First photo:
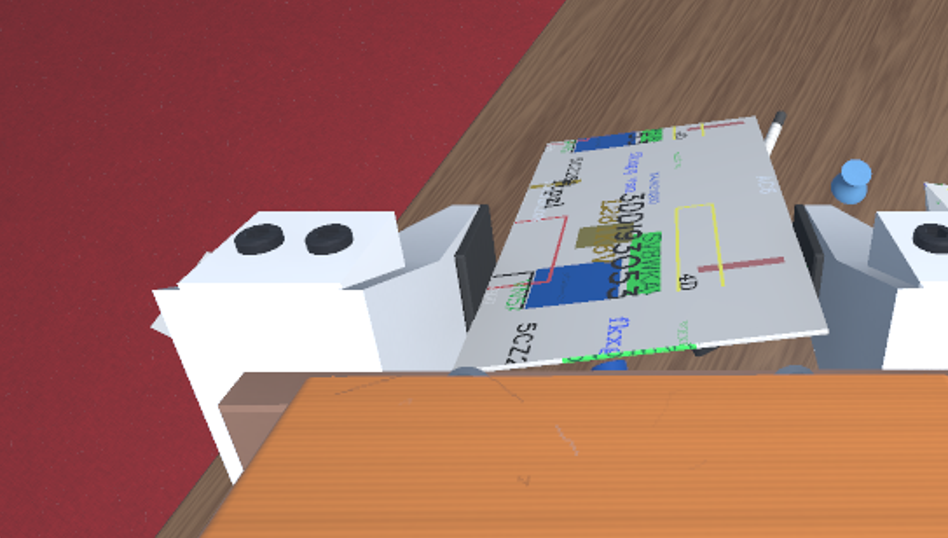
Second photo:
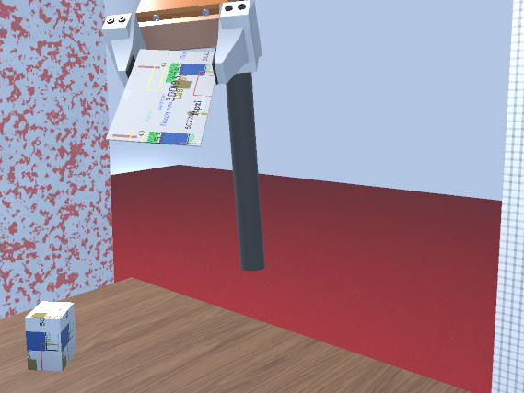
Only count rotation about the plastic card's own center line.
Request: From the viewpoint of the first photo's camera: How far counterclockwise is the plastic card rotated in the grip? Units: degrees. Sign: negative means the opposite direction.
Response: +8
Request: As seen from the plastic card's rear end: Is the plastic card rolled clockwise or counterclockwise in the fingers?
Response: counterclockwise
